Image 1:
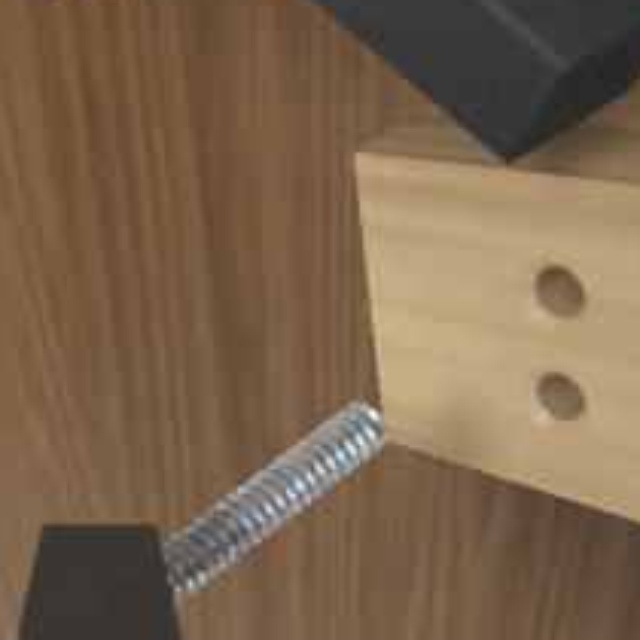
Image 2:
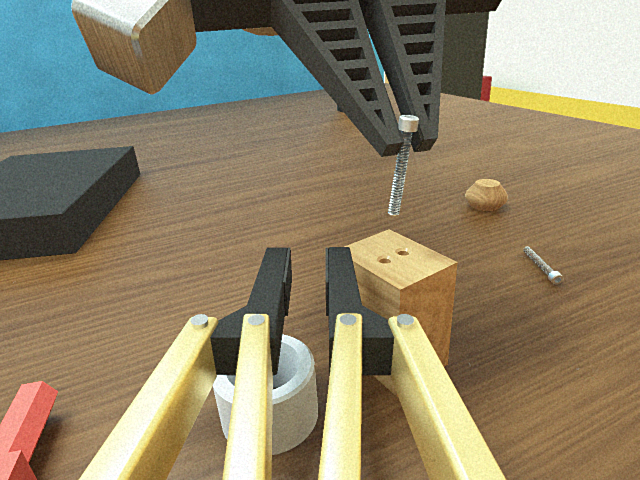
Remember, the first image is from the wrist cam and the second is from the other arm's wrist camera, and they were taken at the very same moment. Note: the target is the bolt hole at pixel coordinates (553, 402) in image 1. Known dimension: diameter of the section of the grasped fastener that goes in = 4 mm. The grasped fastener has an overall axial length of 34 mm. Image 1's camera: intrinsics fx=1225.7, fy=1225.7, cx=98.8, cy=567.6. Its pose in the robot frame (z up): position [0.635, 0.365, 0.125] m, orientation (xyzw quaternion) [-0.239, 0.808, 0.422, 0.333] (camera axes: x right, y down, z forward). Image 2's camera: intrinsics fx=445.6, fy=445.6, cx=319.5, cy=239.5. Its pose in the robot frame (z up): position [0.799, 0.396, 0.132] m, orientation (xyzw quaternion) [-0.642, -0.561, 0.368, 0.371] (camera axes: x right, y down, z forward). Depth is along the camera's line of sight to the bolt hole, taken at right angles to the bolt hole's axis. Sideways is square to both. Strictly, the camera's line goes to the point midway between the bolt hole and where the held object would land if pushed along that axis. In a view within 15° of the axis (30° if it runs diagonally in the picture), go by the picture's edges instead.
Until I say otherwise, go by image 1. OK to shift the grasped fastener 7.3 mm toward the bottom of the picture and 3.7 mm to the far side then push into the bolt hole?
No. Swing the grasped fastener's tail end 8 degrees to the near side, pivoting on its tip. Then make that move, and guide it straight in.
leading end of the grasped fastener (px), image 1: (369, 423)
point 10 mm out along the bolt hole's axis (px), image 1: (478, 462)
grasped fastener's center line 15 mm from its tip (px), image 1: (216, 539)
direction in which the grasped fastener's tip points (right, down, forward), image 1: [0.77, -0.57, 0.30]
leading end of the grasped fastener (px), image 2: (393, 213)
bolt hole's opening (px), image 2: (403, 251)
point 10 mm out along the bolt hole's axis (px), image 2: (404, 228)
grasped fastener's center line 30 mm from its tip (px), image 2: (407, 128)
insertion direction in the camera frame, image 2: [0.06, 0.89, 0.45]
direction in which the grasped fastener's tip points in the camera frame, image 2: [-0.07, 0.88, 0.47]
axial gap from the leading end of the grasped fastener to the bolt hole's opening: 19.0 mm
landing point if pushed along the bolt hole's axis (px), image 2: (392, 260)
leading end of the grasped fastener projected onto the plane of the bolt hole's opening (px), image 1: (524, 309)
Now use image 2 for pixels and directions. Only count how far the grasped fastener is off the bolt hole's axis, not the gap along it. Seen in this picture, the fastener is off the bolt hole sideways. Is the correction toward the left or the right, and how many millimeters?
Toward the right, 3.9 mm
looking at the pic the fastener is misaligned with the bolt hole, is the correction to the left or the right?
to the right
